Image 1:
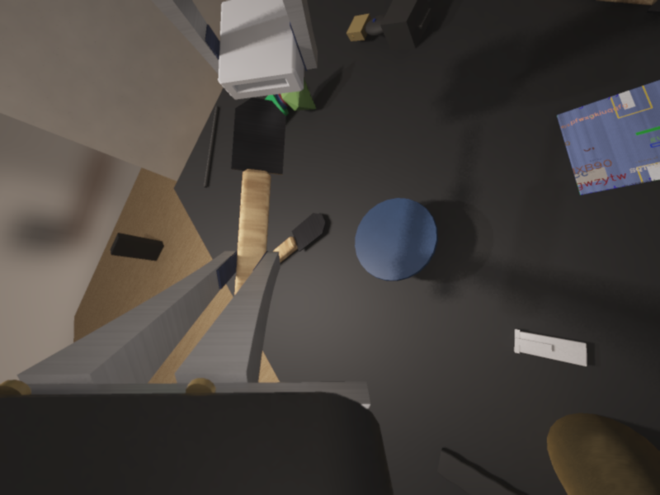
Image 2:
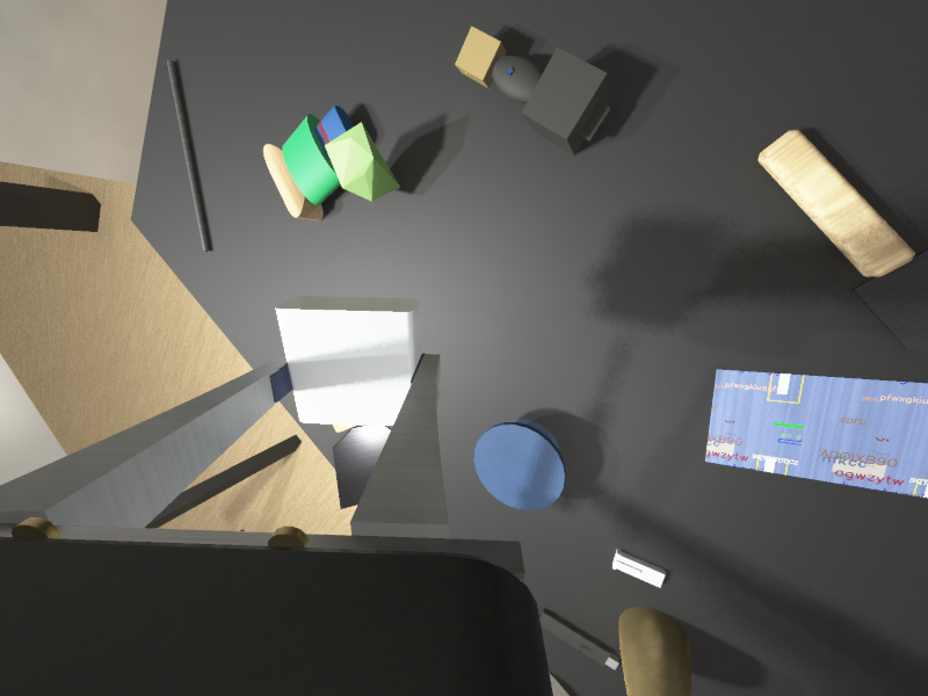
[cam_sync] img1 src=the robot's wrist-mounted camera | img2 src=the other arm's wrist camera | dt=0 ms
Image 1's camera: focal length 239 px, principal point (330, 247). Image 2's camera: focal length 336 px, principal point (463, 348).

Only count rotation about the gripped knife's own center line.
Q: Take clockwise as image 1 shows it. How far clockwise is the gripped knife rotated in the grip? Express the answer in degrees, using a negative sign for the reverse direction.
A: 11
